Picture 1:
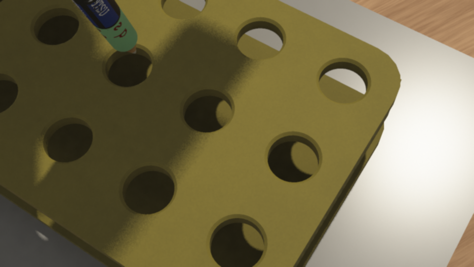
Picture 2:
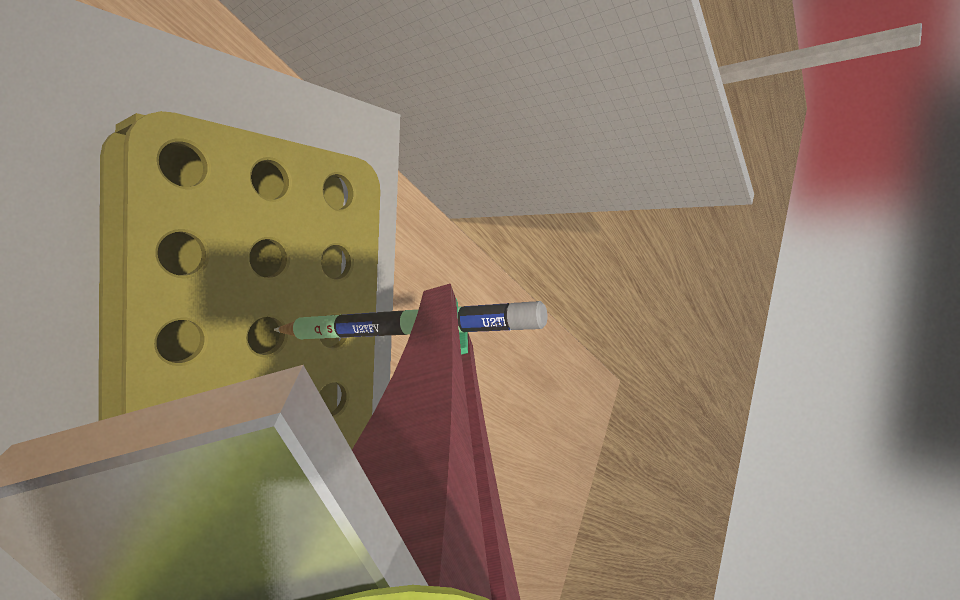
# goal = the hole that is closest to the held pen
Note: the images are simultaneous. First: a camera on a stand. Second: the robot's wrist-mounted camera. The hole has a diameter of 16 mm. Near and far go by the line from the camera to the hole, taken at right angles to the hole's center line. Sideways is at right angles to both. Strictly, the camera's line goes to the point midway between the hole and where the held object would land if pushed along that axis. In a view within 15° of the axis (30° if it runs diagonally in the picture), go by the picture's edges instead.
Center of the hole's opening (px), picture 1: (128, 65)
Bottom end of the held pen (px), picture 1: (134, 52)
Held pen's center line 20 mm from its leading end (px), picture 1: (118, 32)
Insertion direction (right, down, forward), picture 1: [0.04, 0.44, 0.89]
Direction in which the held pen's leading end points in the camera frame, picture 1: [0.07, 0.17, 0.98]
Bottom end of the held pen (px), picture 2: (274, 329)
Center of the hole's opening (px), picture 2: (267, 336)
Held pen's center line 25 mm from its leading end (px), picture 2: (321, 327)
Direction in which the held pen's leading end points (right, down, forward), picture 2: [-0.90, 0.07, 0.43]
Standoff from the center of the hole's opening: 9 mm
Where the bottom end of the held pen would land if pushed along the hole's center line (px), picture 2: (264, 327)
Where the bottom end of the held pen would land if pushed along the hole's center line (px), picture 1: (139, 66)
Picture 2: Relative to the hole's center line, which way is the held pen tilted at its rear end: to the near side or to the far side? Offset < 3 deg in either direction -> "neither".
Far side
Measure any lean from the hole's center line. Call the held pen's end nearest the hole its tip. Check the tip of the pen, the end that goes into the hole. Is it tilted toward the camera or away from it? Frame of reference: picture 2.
Toward the camera
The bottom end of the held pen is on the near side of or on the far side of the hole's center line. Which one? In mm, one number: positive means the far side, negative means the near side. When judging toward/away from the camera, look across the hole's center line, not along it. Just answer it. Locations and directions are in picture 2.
-2
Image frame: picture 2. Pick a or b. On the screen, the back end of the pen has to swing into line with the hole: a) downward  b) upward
a
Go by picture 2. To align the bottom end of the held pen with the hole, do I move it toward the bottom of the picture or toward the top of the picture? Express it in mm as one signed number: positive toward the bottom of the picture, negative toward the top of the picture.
+3
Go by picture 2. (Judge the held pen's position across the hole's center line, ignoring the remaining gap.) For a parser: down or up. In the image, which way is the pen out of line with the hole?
up
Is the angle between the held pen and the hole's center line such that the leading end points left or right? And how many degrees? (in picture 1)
Right, 7 deg
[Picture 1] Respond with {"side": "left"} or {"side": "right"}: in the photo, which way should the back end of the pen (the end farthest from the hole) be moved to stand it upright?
{"side": "right"}
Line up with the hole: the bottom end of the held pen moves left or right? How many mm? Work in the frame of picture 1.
Left, 3 mm
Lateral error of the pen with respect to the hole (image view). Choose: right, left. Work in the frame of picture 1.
Right
